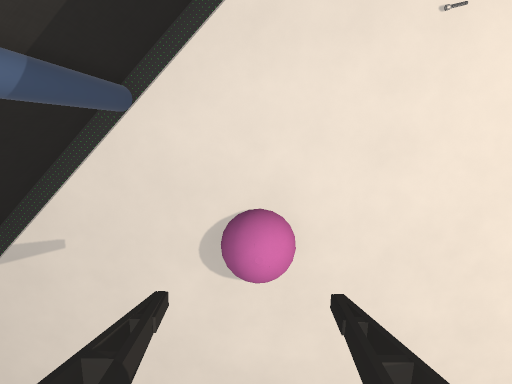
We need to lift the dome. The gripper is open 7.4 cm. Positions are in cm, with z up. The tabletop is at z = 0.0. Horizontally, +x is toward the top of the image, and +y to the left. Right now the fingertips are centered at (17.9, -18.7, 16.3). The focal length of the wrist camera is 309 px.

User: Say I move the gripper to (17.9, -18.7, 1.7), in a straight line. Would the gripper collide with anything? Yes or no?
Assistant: No
